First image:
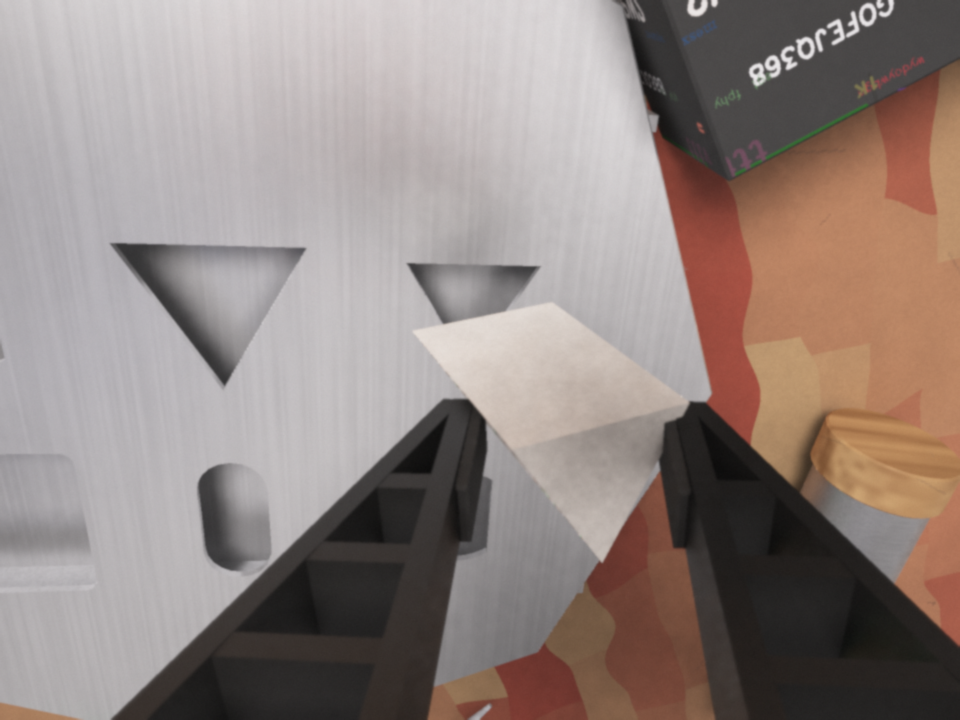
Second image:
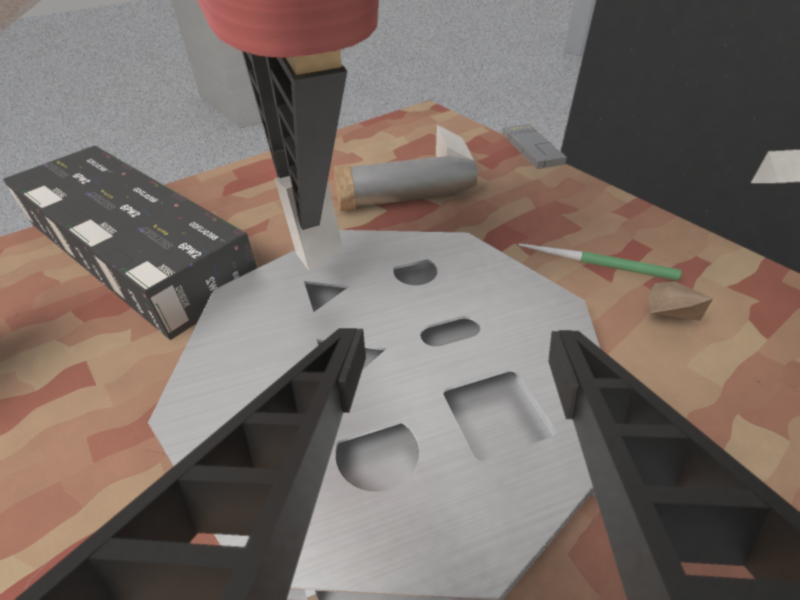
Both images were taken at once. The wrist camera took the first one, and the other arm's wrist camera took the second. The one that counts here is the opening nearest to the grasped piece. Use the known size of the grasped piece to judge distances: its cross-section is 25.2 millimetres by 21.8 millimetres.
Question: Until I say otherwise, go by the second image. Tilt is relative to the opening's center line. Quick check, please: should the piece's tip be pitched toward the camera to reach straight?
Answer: No
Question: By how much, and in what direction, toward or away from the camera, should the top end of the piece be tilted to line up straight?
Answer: 14.9° toward the camera
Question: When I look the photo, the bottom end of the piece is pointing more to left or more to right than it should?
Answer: right
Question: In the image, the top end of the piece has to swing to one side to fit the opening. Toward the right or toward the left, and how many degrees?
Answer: Toward the right, 4.7°
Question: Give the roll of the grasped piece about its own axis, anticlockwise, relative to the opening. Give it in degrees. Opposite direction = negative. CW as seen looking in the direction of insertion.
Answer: 6.4
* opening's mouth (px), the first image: [472, 301]
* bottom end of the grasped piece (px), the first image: [486, 355]
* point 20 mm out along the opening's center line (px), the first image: [483, 345]
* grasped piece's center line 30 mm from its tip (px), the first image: [568, 438]
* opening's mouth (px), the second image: [322, 292]
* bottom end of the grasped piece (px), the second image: [316, 257]
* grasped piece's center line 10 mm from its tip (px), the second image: [311, 239]
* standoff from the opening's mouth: 24.1 mm
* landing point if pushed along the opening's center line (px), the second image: [322, 292]
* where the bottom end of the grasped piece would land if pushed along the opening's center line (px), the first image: [472, 301]
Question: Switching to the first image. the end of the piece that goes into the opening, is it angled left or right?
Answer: left
